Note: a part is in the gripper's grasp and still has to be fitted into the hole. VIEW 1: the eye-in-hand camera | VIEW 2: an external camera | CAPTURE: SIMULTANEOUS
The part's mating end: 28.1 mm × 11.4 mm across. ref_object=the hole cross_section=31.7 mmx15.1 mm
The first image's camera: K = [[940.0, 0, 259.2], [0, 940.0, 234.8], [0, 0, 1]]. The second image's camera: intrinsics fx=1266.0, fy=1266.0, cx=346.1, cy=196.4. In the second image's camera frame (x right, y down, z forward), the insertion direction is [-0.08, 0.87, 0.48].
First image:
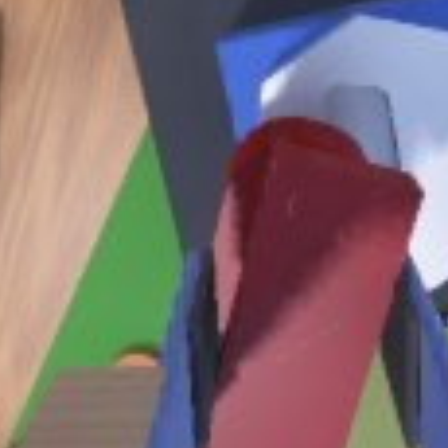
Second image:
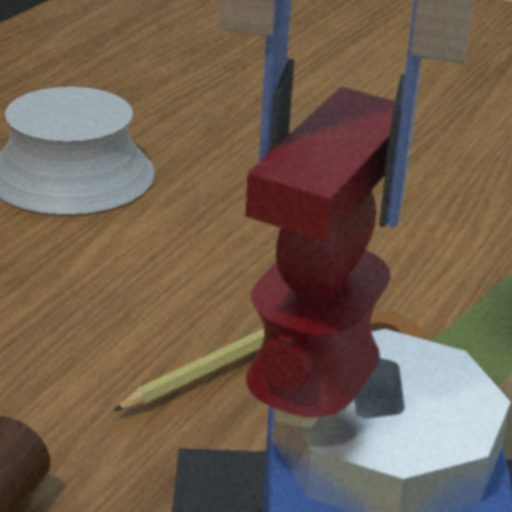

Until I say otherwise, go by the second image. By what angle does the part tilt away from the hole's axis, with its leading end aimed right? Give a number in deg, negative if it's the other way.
-0.6
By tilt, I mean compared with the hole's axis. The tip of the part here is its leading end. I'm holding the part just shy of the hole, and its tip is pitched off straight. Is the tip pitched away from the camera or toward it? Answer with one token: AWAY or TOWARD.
AWAY
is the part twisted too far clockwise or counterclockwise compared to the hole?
clockwise
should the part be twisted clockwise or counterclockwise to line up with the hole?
counterclockwise
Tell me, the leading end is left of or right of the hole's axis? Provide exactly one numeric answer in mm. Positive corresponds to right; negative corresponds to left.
-19.6
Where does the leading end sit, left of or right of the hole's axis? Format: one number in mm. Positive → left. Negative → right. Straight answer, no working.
19.6
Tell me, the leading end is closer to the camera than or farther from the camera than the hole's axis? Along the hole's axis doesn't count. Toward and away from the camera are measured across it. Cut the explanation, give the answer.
Closer
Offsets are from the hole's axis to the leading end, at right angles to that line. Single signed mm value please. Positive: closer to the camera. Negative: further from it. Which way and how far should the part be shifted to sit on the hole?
-11.3
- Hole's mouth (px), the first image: [365, 145]
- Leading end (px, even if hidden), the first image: [289, 199]
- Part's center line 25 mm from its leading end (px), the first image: [291, 228]
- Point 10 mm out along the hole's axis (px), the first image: [369, 152]
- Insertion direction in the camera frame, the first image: [0.03, -0.25, 0.97]
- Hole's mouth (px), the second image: [377, 386]
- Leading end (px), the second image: [310, 400]
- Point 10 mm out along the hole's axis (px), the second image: [380, 359]
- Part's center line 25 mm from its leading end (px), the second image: [317, 334]
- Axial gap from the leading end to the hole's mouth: 0.7 mm
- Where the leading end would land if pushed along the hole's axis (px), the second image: [310, 402]
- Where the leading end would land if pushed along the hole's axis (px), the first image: [289, 198]
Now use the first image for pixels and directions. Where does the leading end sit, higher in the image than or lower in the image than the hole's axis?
Lower
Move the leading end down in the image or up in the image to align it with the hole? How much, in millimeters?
13.3 mm up
